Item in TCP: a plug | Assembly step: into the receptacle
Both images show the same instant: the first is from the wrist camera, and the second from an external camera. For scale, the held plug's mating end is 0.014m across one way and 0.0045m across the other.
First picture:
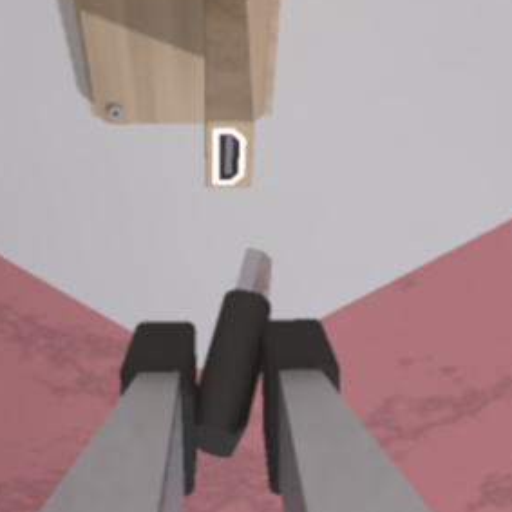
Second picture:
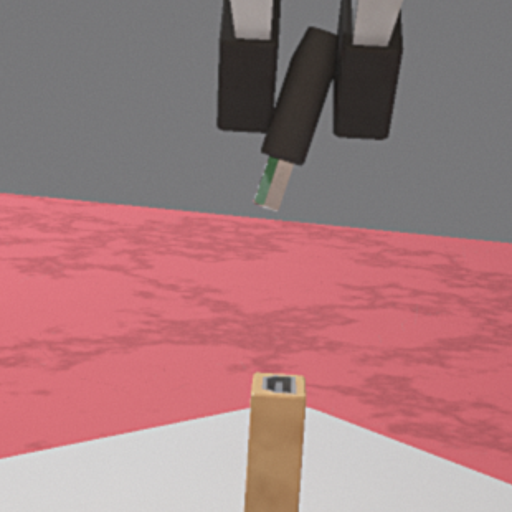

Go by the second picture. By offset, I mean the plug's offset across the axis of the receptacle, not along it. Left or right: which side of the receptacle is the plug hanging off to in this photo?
left
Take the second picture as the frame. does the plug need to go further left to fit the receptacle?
no
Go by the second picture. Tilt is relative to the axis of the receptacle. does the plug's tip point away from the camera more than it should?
no
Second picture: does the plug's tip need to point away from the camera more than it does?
yes
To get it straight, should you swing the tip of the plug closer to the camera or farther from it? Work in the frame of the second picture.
farther
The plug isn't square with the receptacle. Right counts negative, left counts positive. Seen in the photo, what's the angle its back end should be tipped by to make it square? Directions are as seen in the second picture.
15°
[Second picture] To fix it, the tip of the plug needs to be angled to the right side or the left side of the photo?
It needs to be angled to the right side.
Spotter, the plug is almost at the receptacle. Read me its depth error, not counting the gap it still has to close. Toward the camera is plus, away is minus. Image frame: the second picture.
+5 mm
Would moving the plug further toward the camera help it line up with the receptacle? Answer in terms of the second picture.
No
